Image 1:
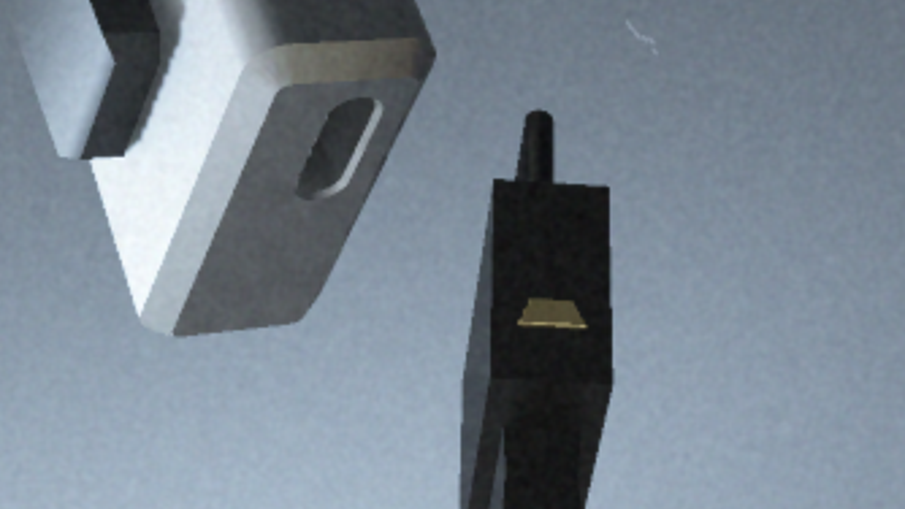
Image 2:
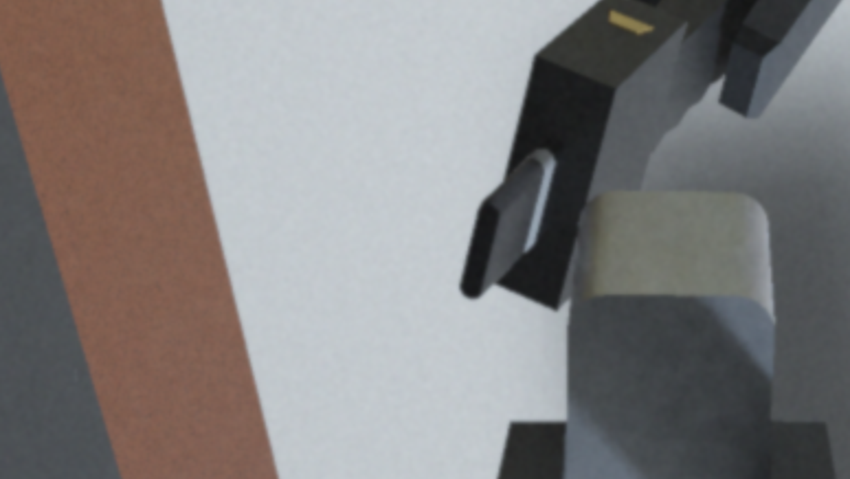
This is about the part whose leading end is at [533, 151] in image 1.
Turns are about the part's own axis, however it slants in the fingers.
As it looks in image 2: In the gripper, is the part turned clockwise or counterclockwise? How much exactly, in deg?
counterclockwise, 6°
